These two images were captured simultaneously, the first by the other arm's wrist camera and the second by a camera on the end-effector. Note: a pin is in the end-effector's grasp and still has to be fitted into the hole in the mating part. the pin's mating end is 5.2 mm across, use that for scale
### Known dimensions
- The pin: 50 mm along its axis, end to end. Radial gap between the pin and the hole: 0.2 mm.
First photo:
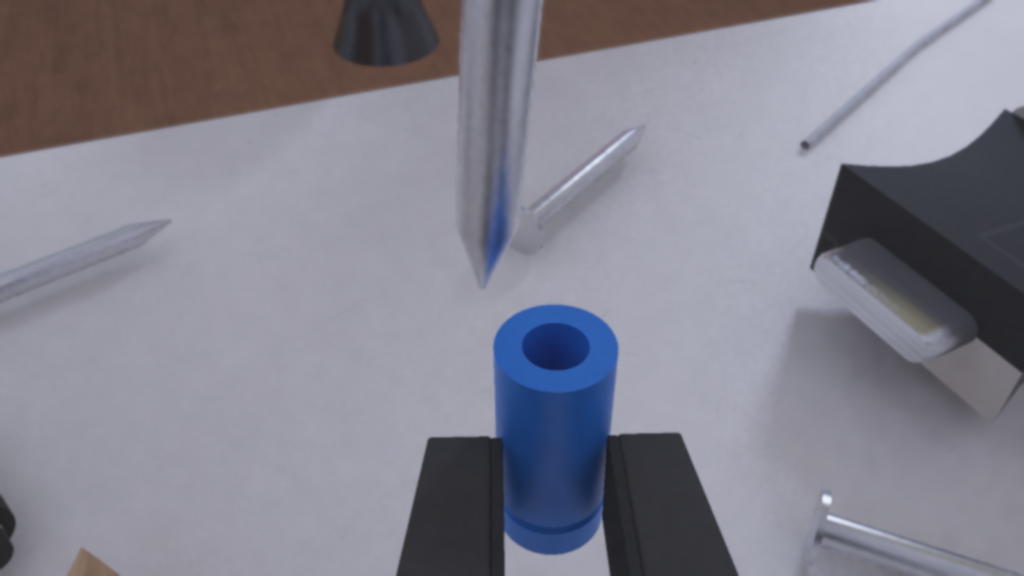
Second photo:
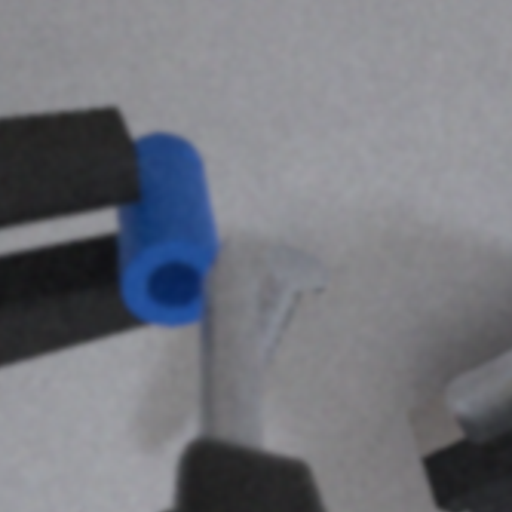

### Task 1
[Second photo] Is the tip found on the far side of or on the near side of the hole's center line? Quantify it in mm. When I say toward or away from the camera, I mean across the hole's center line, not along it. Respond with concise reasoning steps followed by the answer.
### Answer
The second photo: tip at [229, 237], hole at [174, 285]
The first photo: tip at [482, 286], hole at [555, 346]
Let g be the gap along the axis, d the offset away from the second photo's camera, and s the offset to the right in the second photo
s ≈ 6.0 mm
In the second photo it looks -3.7 mm out along the axis: 0.57 g + 0.82 d - 0.04 s = -3.7
In the first photo it looks -6.5 mm across the axis (right is positive): 0.99 d - 0.16 s = -6.5
Solving: g = 2.0 mm, d = -5.6 mm
Answer: 5.6 mm to the near side

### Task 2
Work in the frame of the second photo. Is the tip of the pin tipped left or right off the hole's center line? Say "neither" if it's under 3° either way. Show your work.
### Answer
Tip at [229, 237]
20 mm back along its center line: [230, 386]
If it were straight, that would be at [258, 370]
The difference has a component of 30.0 px left
At about 12.3 px/mm, that's 30.0 / 12.3 = 2.4 mm
Its back end leans asin(2.4 / 20) = 7° that way, so its tip points right
Answer: right

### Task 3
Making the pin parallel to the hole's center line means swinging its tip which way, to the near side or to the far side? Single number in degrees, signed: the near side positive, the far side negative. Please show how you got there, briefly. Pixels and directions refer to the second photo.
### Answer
Tip at [229, 237]
20 mm back along its center line: [230, 386]
If it were straight, that would be at [258, 370]
The difference has a component of 12.6 px to the far side
At about 9.42 px/mm, that's 12.6 / 9.42 = 1.3 mm
Its back end leans asin(1.3 / 20) = 4° that way, so its tip points to the near side
Answer: -4
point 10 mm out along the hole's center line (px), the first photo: [559, 251]
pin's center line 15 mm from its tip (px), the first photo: [491, 148]
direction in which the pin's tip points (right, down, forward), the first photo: [-0.07, 0.68, 0.73]
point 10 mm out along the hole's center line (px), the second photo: [183, 347]
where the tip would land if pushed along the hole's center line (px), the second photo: [226, 227]
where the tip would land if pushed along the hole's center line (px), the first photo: [483, 303]
